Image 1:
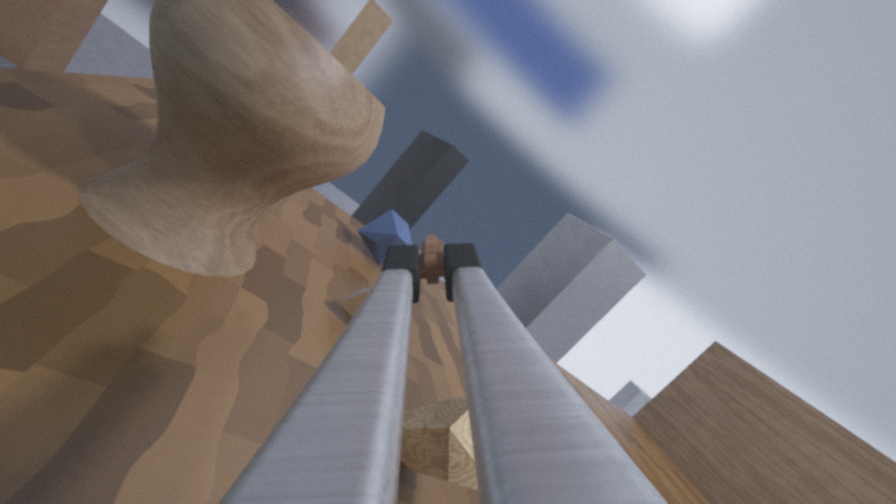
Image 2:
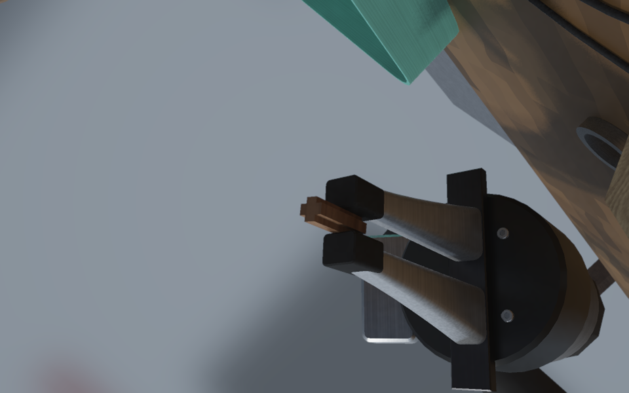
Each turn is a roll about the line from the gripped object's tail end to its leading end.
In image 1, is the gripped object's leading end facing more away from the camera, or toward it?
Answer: away

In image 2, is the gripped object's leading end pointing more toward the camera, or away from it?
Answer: toward

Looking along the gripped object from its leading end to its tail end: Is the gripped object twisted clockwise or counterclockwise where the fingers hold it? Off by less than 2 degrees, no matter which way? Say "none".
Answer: clockwise
